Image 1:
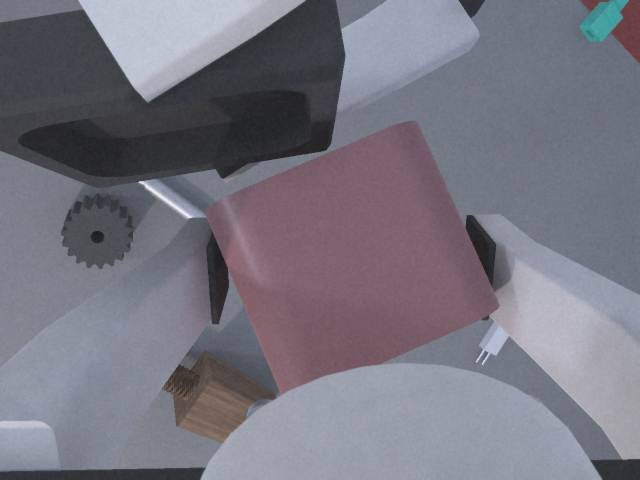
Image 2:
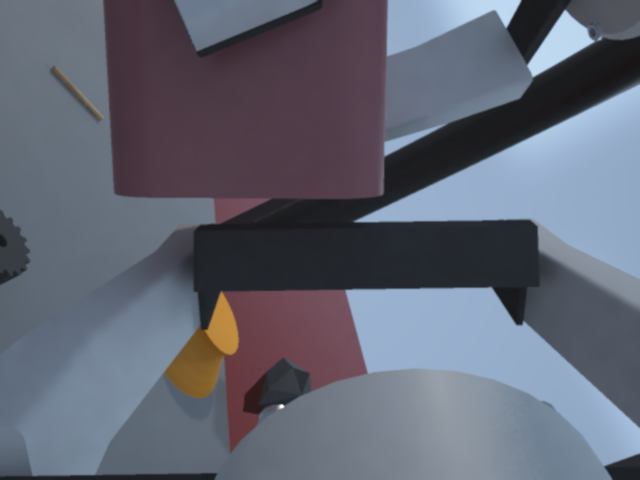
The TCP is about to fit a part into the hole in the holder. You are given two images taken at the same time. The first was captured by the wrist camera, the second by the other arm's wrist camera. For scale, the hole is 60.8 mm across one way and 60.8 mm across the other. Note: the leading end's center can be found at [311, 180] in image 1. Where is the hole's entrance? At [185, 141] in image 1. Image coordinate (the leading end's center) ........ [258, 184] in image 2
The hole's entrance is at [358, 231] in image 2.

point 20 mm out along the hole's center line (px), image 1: [199, 223]

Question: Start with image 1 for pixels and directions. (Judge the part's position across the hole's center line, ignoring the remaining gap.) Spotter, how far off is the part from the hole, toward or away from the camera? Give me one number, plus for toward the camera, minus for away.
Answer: -25.0 mm

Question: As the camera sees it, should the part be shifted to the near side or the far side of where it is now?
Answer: the near side

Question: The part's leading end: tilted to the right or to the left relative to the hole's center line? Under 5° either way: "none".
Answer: left

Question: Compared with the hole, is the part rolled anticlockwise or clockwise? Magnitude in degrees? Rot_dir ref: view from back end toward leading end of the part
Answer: clockwise, 0.1°
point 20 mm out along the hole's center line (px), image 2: [357, 164]

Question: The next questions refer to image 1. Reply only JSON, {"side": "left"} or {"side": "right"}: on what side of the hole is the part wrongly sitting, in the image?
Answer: {"side": "right"}

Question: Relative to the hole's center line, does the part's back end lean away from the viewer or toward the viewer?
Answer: toward
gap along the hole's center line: 10.3 mm
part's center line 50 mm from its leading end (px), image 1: [382, 343]
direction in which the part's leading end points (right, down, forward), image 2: [-0.01, 0.98, 0.19]
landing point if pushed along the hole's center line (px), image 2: [258, 225]
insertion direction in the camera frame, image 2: [0.01, 1.00, -0.05]
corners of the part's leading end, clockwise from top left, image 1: [196, 208], [425, 111], [392, 160], [230, 230]
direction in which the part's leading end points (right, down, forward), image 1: [-0.40, -0.92, 0.06]
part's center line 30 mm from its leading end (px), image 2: [256, 59]
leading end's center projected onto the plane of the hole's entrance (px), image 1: [305, 145]
